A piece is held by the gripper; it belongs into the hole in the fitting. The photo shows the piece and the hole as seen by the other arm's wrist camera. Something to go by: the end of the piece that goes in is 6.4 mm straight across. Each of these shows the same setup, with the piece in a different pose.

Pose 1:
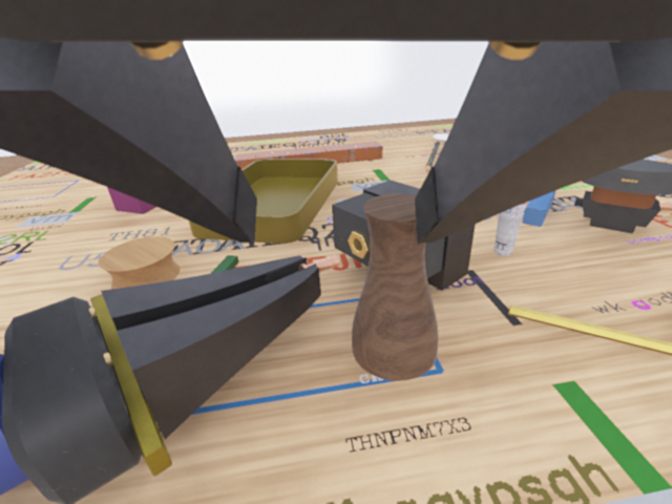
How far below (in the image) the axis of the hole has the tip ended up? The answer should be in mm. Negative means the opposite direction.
3.2
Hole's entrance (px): (357, 245)
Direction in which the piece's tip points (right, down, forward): [0.80, -0.27, 0.54]

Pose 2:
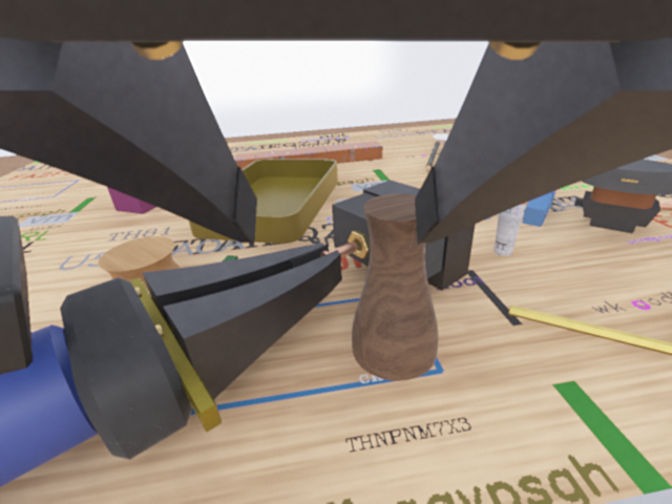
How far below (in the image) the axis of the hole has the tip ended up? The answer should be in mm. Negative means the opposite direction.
-0.2
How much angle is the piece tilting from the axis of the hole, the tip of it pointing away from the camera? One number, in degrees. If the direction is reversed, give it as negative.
0
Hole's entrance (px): (357, 245)
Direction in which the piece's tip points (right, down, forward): [0.78, -0.35, 0.52]

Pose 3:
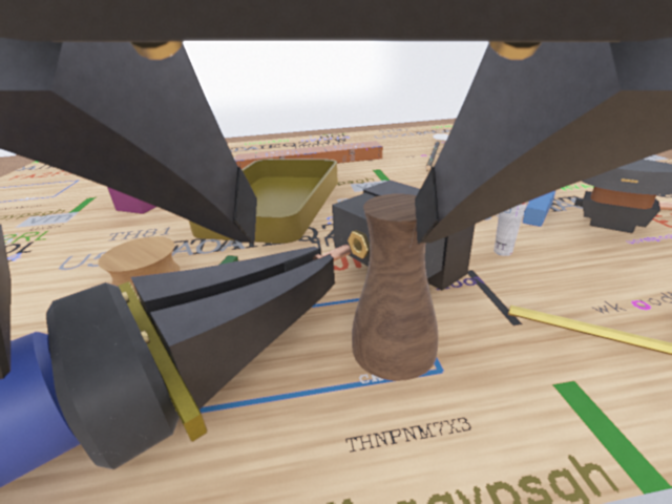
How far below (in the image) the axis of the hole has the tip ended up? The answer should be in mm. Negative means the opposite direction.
0.0
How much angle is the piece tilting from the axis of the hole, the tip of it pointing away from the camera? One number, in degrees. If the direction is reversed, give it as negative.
0
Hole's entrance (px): (357, 245)
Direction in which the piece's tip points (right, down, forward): [0.78, -0.35, 0.52]

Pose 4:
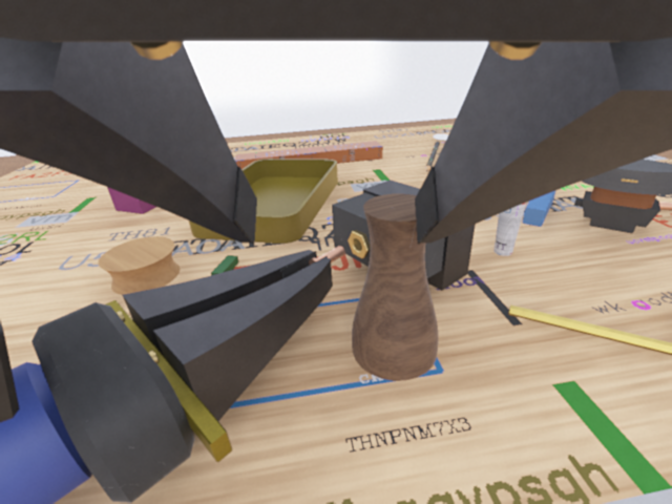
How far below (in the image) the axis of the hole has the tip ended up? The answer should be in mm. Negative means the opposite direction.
-0.8
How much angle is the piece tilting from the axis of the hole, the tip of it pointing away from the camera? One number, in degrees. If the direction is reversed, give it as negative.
6
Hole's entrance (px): (357, 245)
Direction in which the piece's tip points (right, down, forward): [0.70, -0.39, 0.60]

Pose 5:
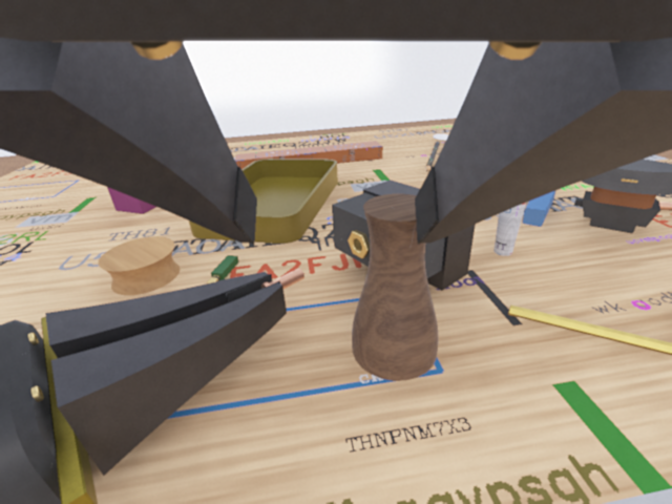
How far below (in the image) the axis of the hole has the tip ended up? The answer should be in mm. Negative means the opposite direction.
1.7
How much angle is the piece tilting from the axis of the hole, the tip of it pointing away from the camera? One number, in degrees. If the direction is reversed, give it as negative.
0
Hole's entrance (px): (357, 245)
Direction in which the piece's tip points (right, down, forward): [0.76, -0.38, 0.53]

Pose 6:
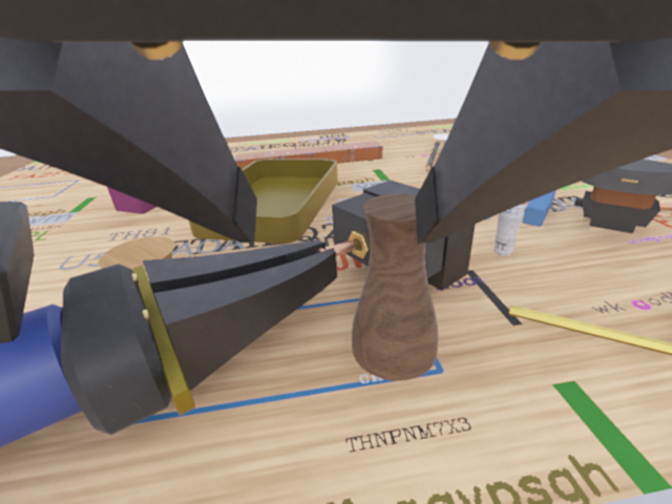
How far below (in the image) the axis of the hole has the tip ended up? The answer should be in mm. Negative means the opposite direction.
-1.4
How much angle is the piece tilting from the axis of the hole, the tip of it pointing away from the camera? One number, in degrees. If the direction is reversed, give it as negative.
-4
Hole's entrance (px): (357, 245)
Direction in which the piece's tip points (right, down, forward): [0.83, -0.31, 0.46]

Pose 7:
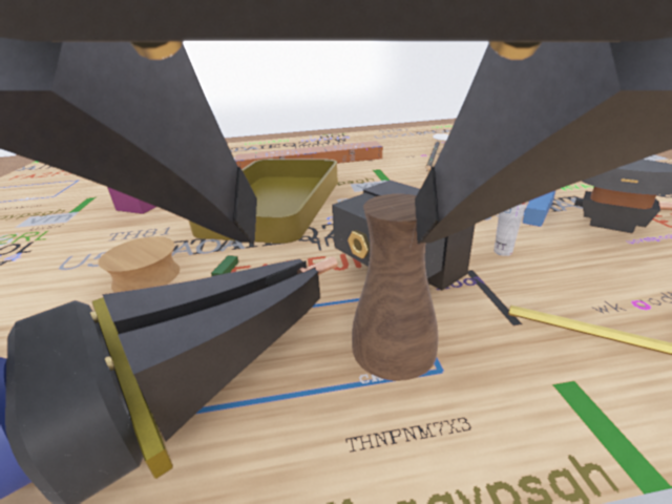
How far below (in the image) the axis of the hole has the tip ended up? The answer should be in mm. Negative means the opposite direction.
3.3
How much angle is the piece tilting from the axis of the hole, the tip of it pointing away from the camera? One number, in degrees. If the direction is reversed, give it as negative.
0
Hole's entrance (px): (357, 245)
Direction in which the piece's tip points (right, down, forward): [0.78, -0.35, 0.52]

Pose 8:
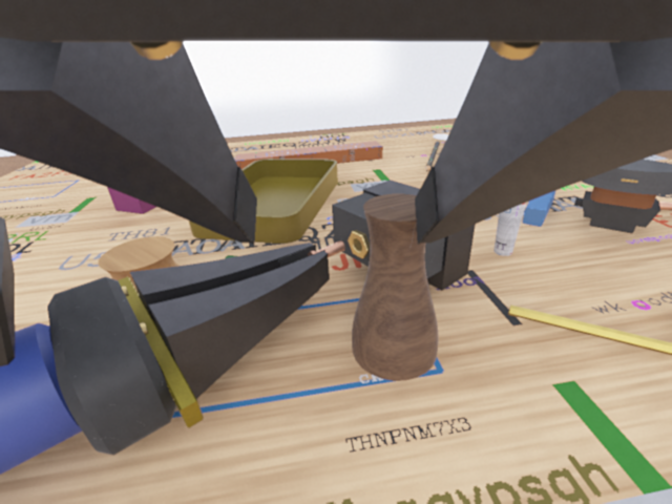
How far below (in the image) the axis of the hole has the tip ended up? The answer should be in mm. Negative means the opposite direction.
-3.3
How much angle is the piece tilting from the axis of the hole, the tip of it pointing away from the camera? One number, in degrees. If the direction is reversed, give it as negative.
0
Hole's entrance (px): (357, 245)
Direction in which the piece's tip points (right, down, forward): [0.78, -0.35, 0.52]
